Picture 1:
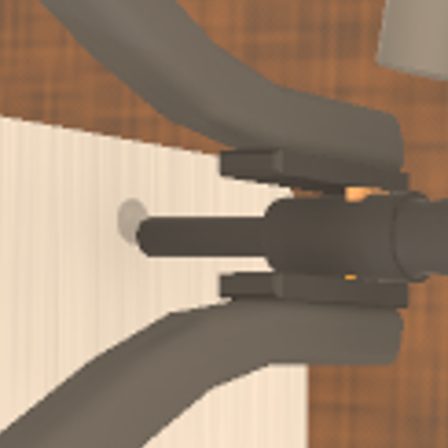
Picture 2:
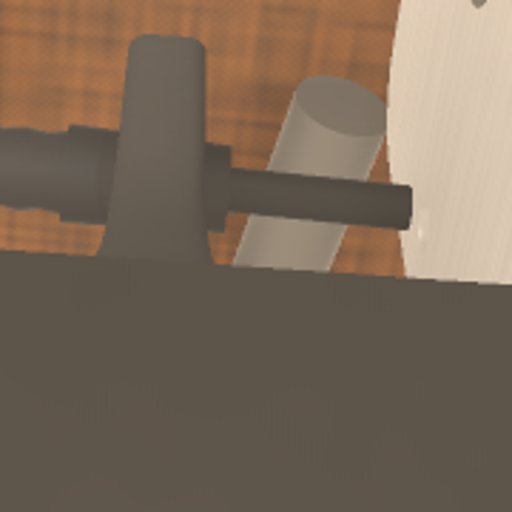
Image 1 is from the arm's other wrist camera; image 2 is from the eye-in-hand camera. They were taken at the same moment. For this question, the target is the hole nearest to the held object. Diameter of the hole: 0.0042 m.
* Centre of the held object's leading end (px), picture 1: [149, 237]
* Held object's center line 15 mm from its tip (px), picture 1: [287, 237]
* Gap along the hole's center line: 1.3 mm

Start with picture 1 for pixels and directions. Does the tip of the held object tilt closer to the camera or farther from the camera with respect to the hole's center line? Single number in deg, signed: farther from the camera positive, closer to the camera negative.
-1
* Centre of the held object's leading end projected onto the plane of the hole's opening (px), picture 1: [138, 237]
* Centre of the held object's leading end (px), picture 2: [409, 208]

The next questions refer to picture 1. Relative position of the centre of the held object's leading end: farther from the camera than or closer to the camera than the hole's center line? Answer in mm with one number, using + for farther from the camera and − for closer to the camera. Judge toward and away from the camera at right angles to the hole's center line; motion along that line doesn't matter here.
0.5
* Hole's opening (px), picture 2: [423, 228]

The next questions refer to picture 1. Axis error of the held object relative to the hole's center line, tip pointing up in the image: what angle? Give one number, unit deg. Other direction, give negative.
1
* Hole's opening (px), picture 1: [133, 221]
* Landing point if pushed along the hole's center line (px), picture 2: [424, 209]
